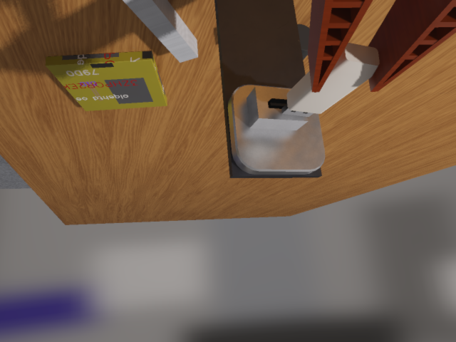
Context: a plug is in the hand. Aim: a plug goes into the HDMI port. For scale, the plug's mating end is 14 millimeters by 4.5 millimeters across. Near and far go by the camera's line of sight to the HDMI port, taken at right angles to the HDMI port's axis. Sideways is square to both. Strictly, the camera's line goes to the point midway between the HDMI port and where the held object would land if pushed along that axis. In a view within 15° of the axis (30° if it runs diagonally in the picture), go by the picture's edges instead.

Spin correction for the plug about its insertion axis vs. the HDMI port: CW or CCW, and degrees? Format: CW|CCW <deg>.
CCW 4
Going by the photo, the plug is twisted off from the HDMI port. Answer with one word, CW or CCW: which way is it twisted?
CW
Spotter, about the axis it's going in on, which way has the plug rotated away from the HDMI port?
Clockwise
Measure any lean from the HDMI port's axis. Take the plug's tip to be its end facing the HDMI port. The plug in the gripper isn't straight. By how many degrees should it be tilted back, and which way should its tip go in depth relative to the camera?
3°, tip toward the camera
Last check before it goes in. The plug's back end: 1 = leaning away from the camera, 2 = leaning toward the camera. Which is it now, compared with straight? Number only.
2
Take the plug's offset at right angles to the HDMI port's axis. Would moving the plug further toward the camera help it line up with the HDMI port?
Yes
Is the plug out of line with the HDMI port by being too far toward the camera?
No
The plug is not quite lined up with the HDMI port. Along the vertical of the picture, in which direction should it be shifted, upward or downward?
Upward
